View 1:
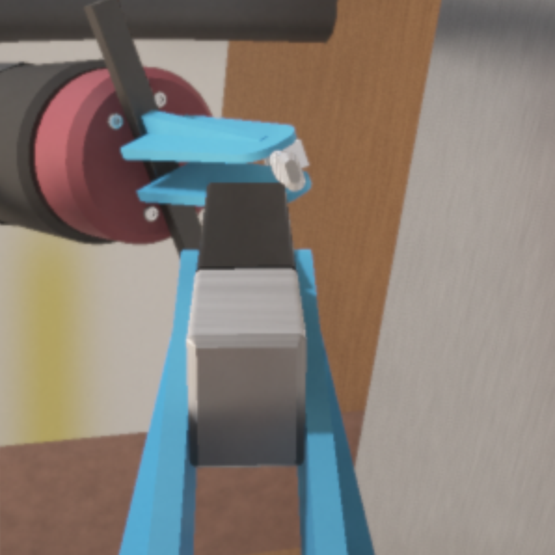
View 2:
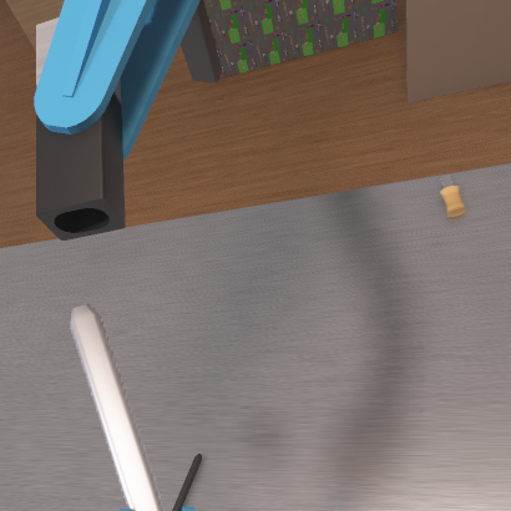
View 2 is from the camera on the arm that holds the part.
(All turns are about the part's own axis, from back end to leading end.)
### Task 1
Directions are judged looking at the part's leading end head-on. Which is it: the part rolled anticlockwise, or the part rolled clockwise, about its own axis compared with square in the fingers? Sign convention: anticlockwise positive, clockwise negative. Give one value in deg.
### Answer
-1
